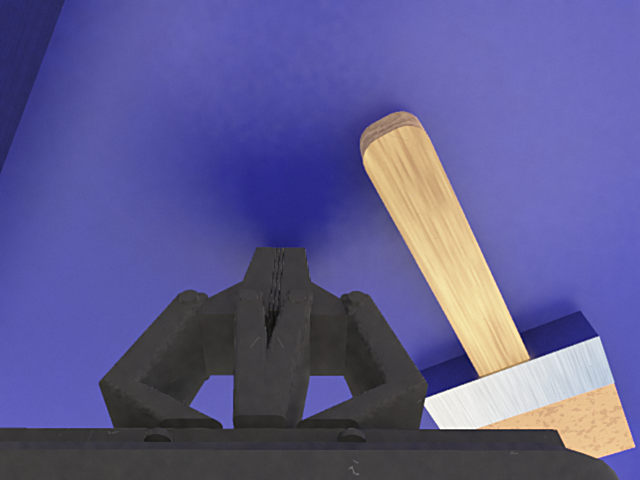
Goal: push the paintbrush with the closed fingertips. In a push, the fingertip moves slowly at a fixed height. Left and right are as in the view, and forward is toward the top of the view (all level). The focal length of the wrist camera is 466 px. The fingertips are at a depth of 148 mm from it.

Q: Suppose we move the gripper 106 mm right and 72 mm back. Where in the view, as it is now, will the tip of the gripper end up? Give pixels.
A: [555, 419]

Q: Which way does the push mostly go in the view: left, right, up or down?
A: right

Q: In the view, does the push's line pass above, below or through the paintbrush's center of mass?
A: Below it

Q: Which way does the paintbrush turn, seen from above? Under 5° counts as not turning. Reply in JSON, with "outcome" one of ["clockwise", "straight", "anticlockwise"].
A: {"outcome": "anticlockwise"}

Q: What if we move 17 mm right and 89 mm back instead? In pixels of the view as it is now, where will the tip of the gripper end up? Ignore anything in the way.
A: [331, 448]

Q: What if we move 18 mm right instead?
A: [340, 276]
